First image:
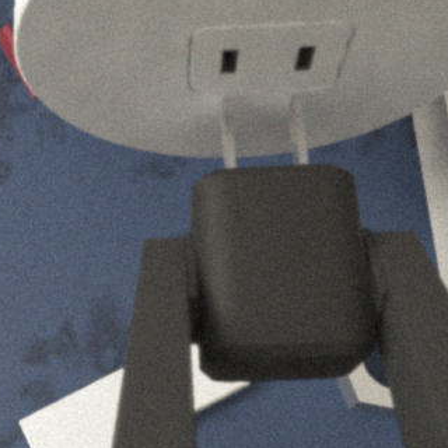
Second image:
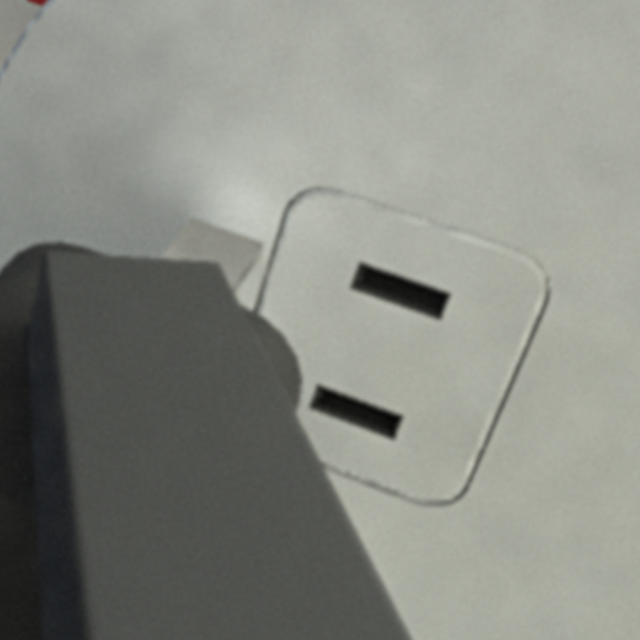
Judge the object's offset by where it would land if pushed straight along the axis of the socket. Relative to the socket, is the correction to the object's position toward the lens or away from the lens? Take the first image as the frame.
Toward the lens

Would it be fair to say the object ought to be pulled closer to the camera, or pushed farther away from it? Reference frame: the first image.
pulled

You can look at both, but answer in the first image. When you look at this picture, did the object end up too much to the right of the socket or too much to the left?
left

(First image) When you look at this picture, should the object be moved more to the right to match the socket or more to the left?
right
